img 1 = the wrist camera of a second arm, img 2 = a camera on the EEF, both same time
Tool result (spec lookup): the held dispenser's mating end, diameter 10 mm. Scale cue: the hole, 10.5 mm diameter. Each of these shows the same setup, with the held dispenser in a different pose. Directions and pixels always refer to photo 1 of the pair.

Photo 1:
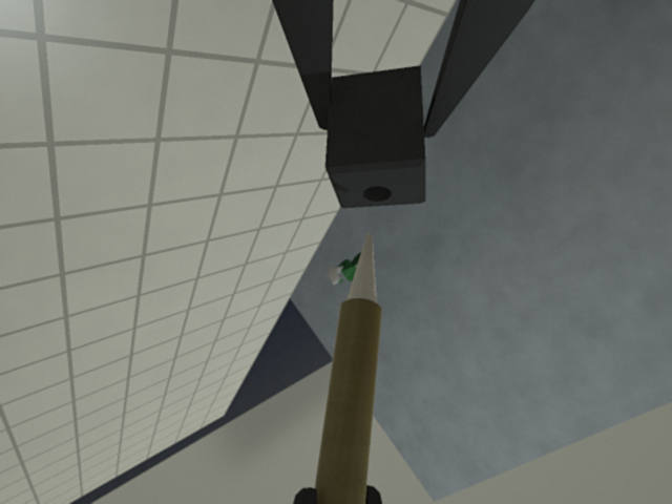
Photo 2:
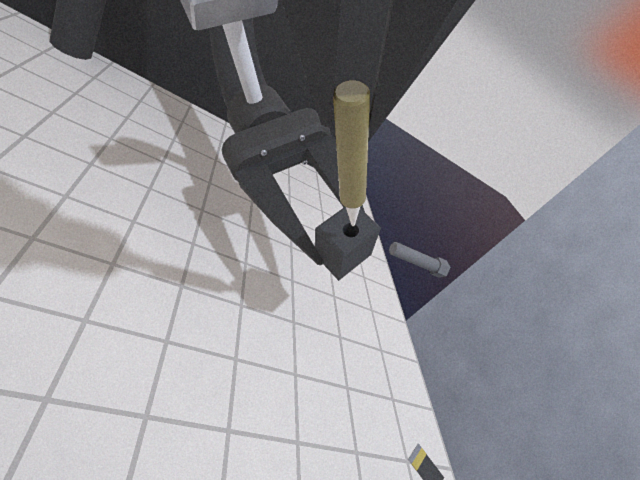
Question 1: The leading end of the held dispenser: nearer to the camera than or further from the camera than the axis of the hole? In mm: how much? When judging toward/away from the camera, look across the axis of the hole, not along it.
Further, 3.4 mm
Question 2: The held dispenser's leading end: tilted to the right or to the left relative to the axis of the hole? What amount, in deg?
Right, 5°
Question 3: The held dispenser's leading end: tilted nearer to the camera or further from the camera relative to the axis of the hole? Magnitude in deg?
Further, 4°
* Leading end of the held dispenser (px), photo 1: (369, 234)
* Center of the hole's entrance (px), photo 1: (377, 194)
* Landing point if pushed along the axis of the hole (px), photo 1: (370, 199)
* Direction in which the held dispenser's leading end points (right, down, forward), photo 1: [0.14, -0.89, 0.44]

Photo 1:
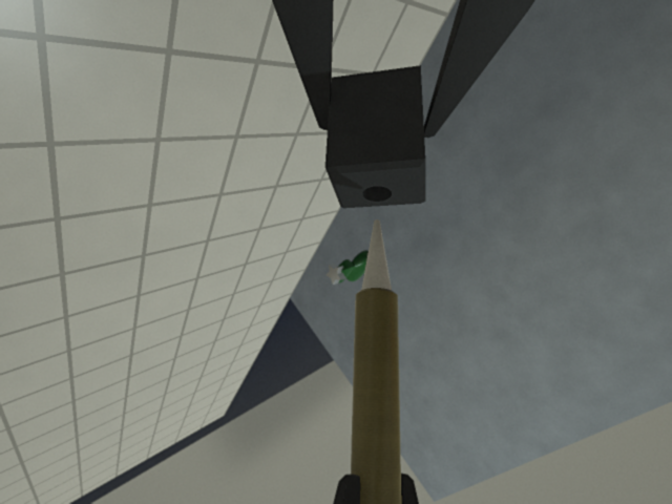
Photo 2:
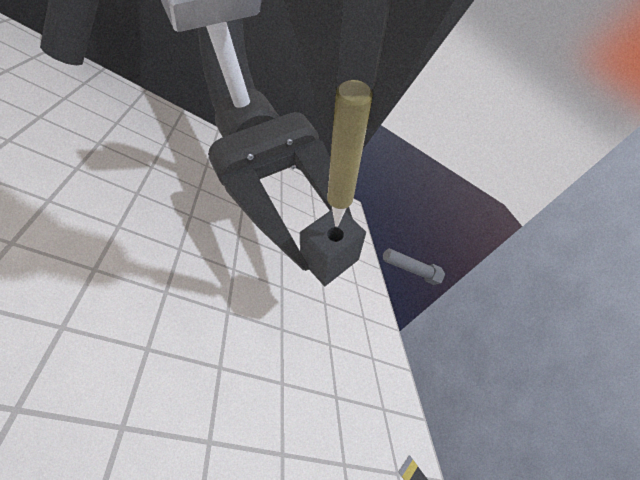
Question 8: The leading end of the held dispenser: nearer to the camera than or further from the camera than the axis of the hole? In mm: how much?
0.0 mm
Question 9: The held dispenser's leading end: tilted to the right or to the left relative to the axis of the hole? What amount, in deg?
0°
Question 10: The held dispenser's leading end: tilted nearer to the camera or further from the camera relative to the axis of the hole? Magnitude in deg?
0°
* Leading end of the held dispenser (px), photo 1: (376, 220)
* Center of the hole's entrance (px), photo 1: (377, 194)
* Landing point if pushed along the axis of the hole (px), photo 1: (377, 194)
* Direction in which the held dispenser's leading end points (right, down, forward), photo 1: [0.05, -0.92, 0.39]
